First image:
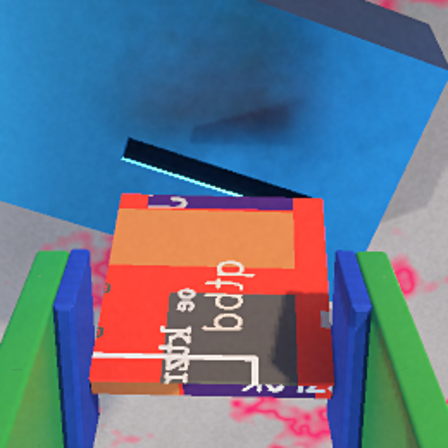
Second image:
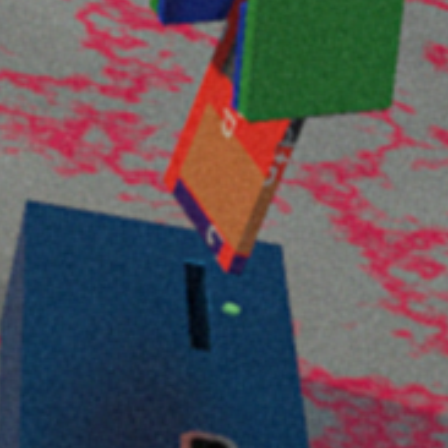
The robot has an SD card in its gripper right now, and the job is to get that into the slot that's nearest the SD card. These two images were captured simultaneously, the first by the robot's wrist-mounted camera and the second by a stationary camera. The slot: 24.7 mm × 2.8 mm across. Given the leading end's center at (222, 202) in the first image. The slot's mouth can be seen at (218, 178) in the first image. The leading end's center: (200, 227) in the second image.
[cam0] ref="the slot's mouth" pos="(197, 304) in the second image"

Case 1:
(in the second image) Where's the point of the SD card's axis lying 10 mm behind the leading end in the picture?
(228, 159)

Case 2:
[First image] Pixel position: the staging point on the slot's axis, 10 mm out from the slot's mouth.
(216, 213)

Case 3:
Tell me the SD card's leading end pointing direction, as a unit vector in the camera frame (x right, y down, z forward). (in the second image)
[-0.32, 0.85, 0.43]

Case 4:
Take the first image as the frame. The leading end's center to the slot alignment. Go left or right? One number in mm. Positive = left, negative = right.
0.6

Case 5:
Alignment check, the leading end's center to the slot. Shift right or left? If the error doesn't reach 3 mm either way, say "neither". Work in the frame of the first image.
neither

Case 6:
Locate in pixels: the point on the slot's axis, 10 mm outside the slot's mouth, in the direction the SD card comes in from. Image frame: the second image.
(214, 236)

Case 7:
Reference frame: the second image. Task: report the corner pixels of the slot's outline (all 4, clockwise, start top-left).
(184, 259), (204, 263), (212, 351), (190, 347)

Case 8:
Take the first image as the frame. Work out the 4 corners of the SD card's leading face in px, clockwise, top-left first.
(121, 192), (322, 197), (321, 212), (122, 207)

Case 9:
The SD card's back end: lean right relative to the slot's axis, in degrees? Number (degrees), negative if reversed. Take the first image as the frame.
-1

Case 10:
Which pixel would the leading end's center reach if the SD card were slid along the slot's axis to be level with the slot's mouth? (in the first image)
(223, 164)

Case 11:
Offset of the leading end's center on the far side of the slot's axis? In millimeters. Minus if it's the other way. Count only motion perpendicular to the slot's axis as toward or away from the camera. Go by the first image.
-2.0

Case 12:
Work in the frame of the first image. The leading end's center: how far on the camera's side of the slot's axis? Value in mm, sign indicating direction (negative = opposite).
2.0

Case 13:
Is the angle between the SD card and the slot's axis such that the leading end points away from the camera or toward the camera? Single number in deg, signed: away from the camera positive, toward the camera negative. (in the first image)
-8

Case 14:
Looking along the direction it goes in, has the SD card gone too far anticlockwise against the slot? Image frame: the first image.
Yes

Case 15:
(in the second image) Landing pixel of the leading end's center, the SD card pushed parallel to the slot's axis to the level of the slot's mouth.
(182, 301)

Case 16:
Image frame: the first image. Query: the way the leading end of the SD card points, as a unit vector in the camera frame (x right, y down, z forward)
[0.00, -0.69, 0.72]

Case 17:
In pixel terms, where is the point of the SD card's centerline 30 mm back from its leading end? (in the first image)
(212, 376)

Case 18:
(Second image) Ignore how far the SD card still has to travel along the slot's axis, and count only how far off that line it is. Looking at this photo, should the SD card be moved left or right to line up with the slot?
It should be moved right.

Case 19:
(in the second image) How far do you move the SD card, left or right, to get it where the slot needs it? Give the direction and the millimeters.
2.0 mm right
